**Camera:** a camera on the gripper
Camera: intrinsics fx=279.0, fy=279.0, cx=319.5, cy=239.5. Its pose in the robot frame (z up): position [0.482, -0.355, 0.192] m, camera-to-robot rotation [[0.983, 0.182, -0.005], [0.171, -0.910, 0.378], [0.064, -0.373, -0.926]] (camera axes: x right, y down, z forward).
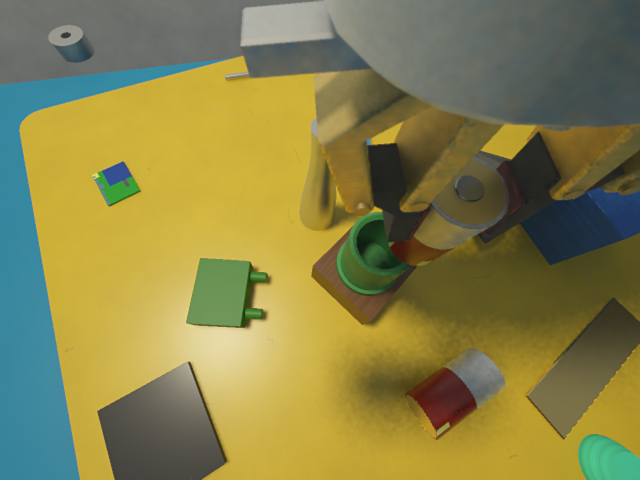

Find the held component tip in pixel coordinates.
(414, 239)
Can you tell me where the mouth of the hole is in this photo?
(383, 242)
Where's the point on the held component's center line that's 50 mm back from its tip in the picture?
(468, 189)
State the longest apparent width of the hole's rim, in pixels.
55 px
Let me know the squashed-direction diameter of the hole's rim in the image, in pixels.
48 px
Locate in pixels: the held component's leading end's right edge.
(441, 239)
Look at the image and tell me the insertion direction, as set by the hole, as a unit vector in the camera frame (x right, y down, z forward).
[-0.06, 0.37, 0.93]
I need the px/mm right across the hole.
2.0
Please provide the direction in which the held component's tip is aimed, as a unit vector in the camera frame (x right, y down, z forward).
[-0.01, 0.31, 0.95]
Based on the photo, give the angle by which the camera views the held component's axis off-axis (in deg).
26°
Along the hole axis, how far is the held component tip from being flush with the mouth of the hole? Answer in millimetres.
3.7 mm
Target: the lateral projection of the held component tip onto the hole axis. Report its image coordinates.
(385, 239)
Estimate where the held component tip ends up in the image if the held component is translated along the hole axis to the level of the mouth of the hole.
(411, 242)
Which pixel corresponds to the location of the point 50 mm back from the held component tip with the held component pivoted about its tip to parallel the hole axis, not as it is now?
(474, 180)
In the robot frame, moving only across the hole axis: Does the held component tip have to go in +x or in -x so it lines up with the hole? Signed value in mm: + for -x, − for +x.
13.8
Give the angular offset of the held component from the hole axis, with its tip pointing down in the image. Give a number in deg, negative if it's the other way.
-4
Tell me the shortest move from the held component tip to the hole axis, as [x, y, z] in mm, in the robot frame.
[-13.8, -2.6, 0.0]
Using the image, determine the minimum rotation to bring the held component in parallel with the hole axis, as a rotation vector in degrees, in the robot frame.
[-4, 2, 0]
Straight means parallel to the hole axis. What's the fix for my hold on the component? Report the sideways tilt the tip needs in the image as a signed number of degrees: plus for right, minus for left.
-3°
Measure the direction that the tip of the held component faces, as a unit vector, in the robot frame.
[0.04, 0.07, -1.00]
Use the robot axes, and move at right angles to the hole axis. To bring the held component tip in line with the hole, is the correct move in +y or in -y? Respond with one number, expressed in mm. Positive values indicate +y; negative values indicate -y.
-2.6
